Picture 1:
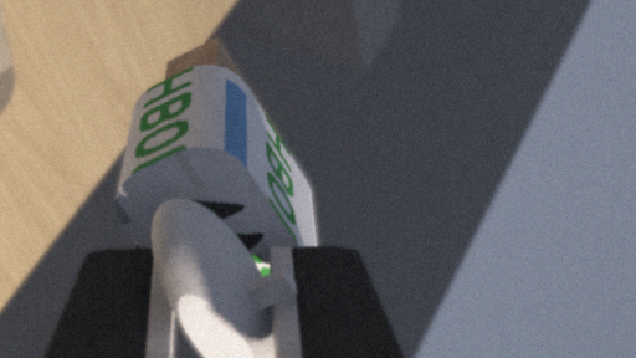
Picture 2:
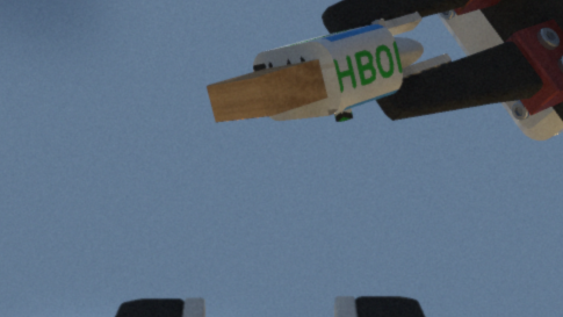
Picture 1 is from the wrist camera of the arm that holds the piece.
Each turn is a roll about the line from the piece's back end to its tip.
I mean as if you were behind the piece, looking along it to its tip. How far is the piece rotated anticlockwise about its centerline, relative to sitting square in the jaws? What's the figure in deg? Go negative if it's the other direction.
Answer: +29
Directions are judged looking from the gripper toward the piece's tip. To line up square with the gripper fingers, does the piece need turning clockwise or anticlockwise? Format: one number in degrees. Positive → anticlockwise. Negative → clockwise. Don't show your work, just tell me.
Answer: -29
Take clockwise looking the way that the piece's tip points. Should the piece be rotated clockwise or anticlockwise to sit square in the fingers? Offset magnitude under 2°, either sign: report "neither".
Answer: clockwise
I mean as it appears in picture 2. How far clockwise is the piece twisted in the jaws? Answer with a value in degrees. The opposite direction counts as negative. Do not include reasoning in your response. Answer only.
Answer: +29
